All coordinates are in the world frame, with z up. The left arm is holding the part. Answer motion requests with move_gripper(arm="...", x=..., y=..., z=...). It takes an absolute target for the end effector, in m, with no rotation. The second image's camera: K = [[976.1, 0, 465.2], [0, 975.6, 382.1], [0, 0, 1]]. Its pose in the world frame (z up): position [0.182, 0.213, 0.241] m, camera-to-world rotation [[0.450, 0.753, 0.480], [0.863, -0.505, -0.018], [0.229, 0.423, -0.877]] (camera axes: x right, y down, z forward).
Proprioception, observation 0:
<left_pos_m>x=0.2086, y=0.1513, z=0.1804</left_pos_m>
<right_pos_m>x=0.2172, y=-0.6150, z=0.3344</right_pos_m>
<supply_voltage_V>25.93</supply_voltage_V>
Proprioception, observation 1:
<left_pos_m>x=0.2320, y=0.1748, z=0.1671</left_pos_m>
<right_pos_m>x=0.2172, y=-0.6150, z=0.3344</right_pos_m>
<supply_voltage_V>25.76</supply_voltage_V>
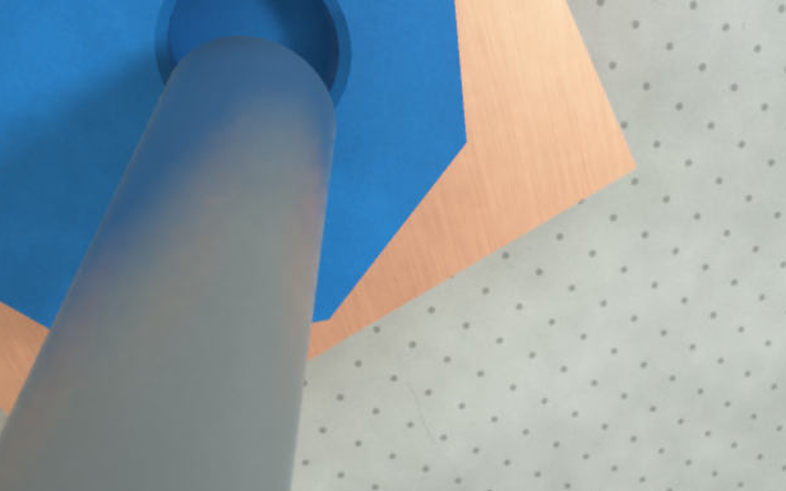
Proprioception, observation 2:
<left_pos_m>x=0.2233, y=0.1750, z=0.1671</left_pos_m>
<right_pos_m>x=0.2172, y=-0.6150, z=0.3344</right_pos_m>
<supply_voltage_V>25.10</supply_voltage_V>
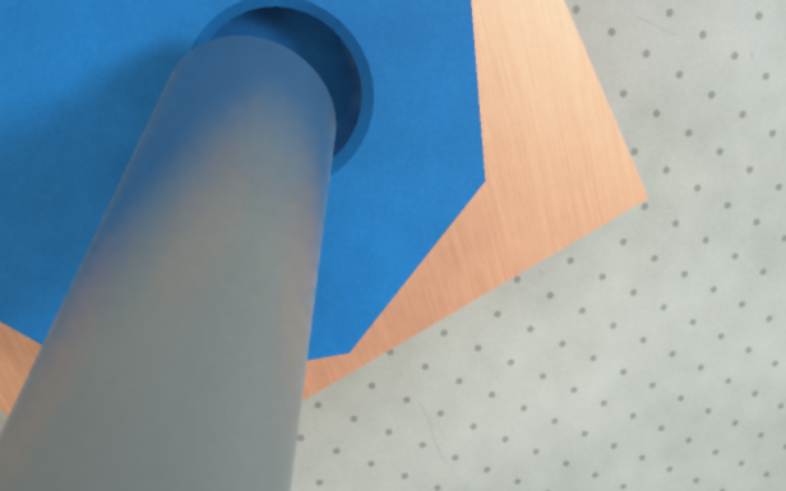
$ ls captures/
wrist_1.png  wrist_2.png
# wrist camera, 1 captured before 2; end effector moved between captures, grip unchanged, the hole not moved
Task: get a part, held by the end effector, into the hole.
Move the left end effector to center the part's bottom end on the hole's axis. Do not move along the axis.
move_gripper(arm="left", x=0.2246, y=0.1810, z=0.1671)
